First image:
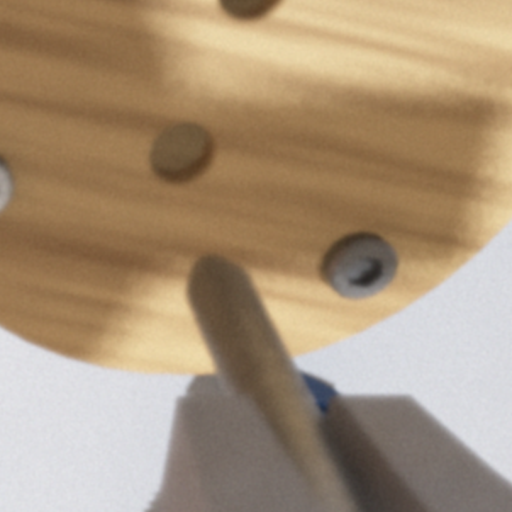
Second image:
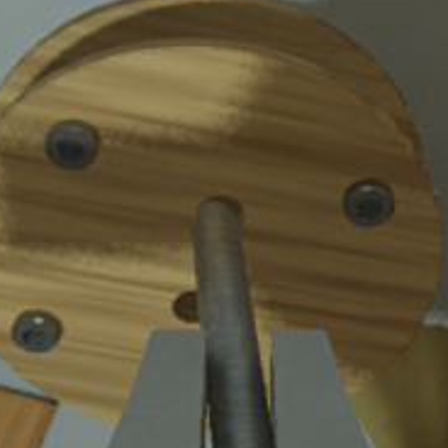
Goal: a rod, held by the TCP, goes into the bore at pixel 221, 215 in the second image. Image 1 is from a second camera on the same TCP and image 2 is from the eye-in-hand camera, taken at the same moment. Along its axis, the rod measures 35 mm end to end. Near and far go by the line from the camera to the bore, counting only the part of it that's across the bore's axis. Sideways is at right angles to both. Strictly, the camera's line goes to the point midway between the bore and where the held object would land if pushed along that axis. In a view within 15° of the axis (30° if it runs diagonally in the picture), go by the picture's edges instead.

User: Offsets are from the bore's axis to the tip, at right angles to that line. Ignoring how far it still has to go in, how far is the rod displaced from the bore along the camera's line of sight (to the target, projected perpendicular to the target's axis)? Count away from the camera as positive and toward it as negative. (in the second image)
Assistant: -7.0 mm
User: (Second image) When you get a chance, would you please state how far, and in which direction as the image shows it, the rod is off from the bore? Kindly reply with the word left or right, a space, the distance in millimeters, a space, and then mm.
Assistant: left 0.9 mm
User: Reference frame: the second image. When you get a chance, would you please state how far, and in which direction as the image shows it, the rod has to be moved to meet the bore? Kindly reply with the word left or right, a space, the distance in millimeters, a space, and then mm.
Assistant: right 0.9 mm
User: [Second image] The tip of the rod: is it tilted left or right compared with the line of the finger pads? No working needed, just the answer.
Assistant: Left
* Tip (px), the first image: [210, 270]
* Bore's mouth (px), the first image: [182, 153]
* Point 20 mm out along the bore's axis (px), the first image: [266, 266]
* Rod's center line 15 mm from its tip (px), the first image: [255, 370]
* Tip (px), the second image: [213, 212]
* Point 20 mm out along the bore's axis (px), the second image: [218, 332]
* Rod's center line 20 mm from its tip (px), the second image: [229, 339]
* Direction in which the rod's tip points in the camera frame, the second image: [-0.10, -0.49, 0.87]
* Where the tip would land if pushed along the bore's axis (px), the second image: [214, 169]
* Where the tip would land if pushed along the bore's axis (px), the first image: [179, 224]
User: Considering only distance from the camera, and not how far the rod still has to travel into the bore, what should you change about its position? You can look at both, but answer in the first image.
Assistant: Move it closer to the camera
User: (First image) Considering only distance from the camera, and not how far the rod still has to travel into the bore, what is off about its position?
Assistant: It is too far from the camera
